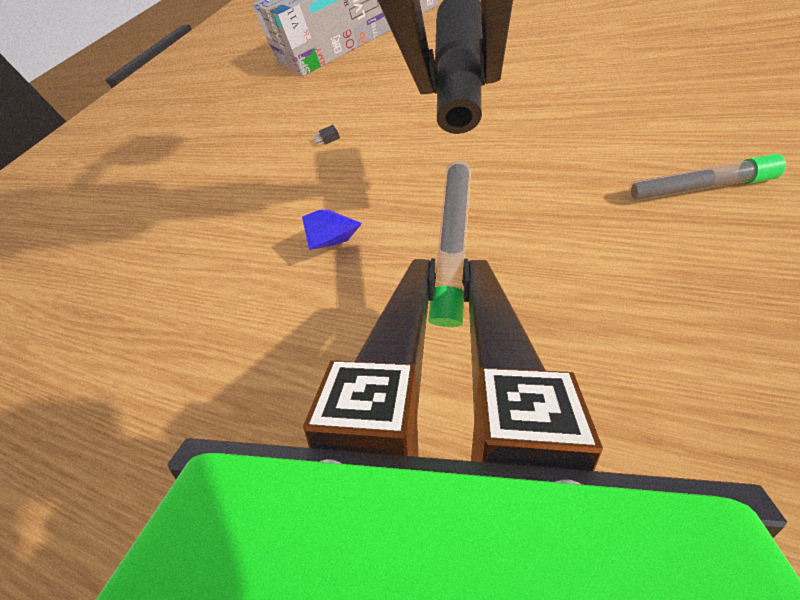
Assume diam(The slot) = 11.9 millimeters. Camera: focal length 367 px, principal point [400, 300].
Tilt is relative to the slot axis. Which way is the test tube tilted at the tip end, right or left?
Right
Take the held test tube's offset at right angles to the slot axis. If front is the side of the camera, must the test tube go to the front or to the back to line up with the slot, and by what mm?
To the back, 4 mm.
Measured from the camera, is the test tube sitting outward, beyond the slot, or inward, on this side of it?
Inward
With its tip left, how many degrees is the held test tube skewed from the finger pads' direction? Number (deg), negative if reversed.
-3
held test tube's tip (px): [458, 168]
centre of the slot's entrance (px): [458, 117]
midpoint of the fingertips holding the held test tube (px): [449, 268]
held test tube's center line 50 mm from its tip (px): [448, 283]
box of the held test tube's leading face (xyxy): [447, 161, 469, 175]
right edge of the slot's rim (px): [472, 116]
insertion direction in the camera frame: [0.05, -0.95, 0.31]
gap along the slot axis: 30 mm
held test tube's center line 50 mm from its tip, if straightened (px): [457, 284]
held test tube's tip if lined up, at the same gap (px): [458, 174]
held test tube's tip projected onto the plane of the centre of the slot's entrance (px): [458, 110]
